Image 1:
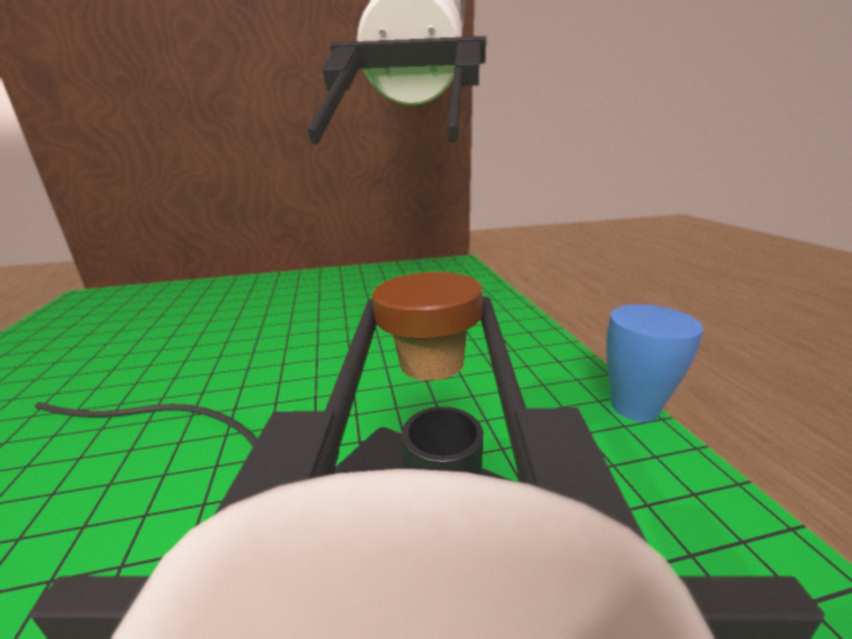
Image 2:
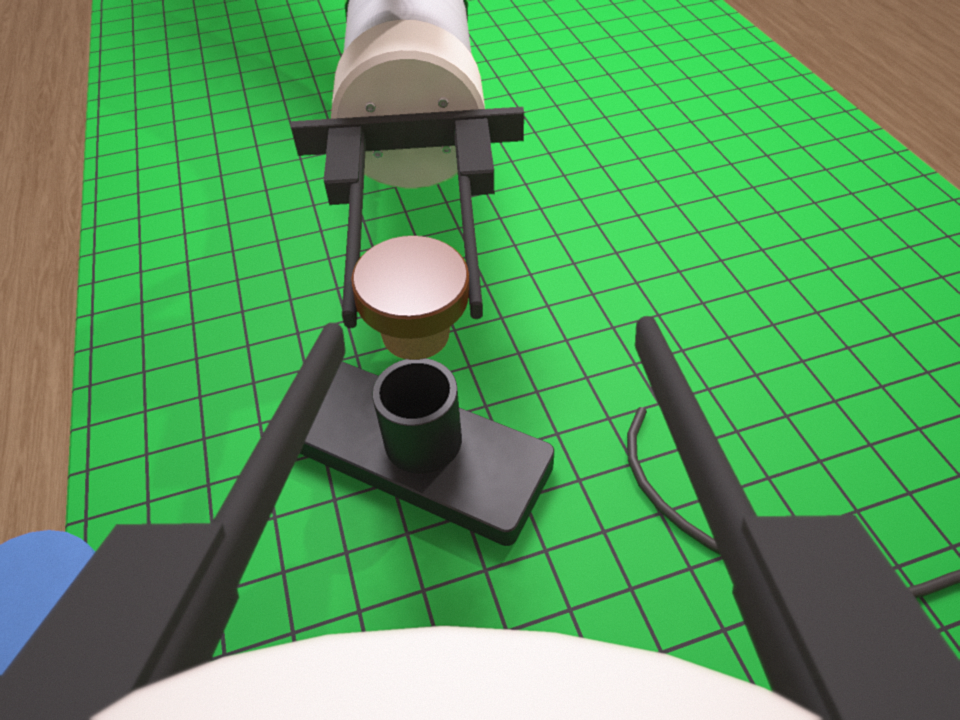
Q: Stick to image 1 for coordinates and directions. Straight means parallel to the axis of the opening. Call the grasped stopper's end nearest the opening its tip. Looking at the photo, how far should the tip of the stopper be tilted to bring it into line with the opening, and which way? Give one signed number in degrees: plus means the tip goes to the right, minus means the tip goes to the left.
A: -2°
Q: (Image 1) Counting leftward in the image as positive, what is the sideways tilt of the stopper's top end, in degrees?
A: 2°
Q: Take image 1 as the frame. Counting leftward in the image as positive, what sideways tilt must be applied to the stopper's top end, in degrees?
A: -2°
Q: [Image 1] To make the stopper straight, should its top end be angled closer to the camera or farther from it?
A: It should be angled closer to the camera.
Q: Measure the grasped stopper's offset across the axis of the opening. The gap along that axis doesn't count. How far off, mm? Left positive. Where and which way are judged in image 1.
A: 4.1 mm
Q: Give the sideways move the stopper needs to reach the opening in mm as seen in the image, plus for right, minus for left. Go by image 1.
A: +4.1 mm
